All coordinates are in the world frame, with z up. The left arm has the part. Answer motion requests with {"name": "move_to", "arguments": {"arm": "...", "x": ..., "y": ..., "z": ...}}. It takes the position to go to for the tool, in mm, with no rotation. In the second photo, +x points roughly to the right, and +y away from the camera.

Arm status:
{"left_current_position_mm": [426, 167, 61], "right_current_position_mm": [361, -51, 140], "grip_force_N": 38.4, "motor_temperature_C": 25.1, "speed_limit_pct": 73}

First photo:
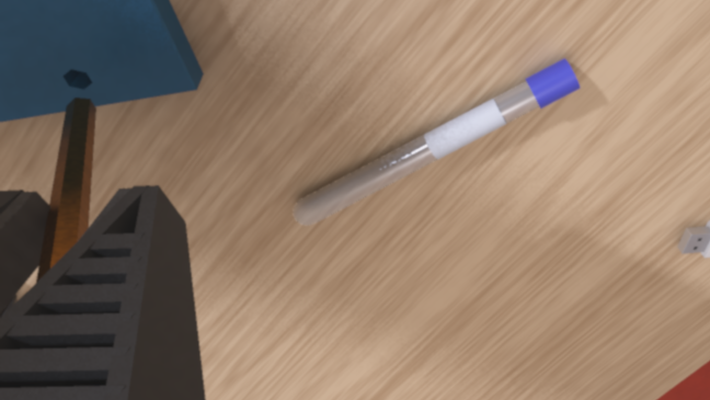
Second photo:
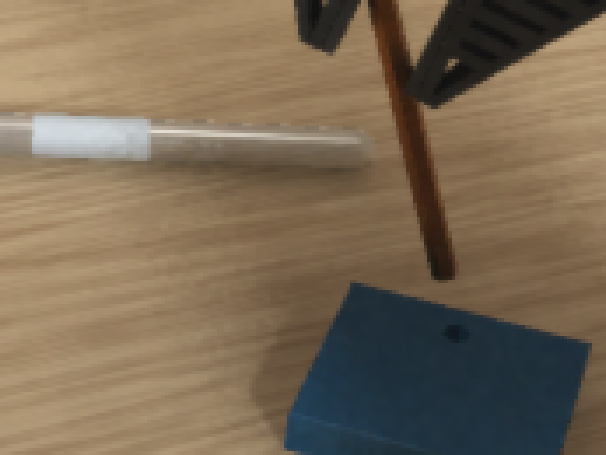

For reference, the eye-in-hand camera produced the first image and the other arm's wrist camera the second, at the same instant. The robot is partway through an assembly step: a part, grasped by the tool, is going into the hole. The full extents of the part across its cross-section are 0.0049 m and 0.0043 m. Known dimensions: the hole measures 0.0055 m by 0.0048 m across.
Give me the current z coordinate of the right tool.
140

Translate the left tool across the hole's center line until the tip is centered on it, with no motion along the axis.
{"name": "move_to", "arguments": {"arm": "left", "x": 430, "y": 165, "z": 61}}

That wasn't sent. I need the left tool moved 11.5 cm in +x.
{"name": "move_to", "arguments": {"arm": "left", "x": 541, "y": 167, "z": 61}}
